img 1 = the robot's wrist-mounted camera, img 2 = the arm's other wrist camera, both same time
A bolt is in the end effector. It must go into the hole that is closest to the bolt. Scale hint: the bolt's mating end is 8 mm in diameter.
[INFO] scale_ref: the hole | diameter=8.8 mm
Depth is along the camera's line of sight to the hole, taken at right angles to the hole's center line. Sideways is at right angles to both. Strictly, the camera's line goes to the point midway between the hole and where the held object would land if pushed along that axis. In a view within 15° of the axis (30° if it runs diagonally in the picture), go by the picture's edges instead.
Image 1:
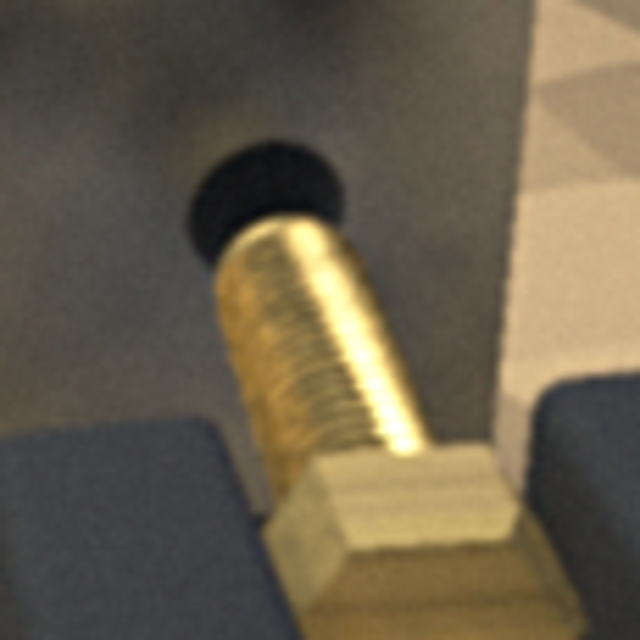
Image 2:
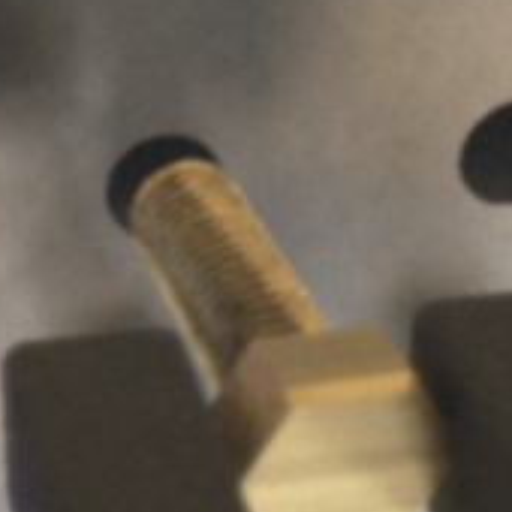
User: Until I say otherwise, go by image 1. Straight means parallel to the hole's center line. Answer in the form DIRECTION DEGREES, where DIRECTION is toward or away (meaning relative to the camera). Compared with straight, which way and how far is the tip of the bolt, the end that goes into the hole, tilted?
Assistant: away 2
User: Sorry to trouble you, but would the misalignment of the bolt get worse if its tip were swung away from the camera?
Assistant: Yes
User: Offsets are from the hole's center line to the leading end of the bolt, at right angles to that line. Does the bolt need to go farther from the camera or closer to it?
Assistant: Closer to the camera, by 1 mm.
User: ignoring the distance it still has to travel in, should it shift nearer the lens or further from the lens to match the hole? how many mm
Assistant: nearer the lens, 1 mm
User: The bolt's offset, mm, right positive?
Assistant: -1 mm
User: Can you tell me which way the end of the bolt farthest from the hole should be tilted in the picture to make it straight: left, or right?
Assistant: Right
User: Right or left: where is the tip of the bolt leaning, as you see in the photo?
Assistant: right
